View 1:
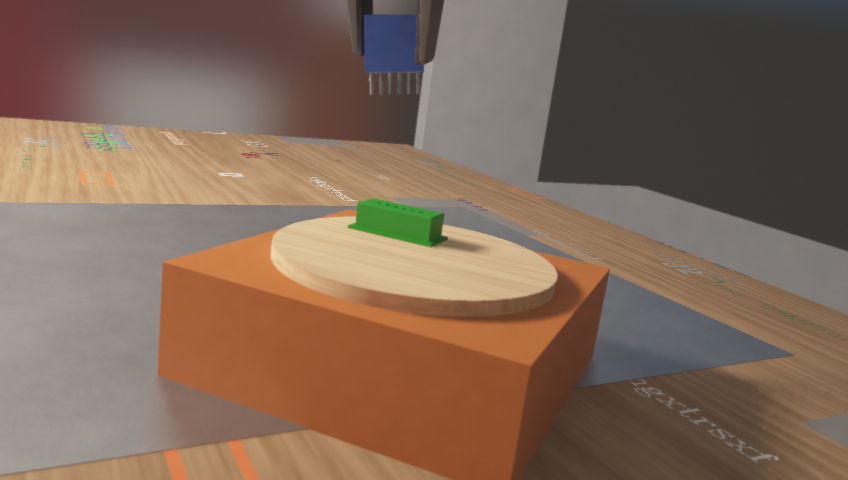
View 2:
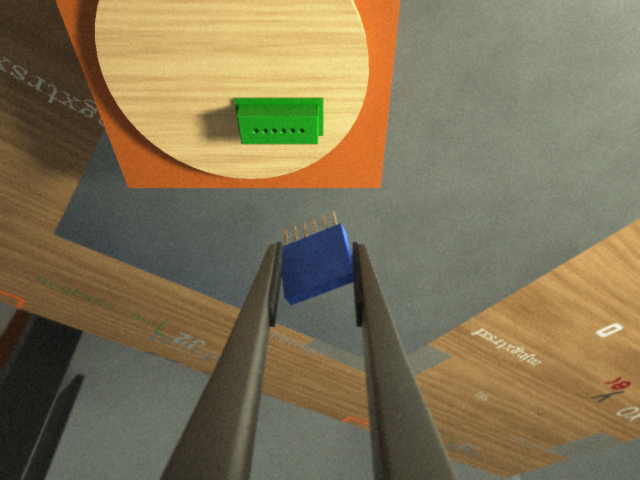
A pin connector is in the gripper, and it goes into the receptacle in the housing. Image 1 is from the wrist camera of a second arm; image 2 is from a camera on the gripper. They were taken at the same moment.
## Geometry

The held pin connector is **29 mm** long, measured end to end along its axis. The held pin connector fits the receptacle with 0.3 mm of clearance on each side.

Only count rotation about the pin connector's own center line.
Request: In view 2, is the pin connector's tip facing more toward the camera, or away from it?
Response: Away
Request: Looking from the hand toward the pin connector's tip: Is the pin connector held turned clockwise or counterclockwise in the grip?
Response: Counterclockwise
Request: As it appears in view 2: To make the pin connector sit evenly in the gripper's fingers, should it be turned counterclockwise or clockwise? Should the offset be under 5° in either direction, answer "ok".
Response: Clockwise
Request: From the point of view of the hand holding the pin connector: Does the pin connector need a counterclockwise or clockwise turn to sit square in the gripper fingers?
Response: Clockwise
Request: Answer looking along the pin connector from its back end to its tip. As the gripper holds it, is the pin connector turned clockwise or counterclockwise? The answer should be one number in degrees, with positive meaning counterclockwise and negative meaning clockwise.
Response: 22
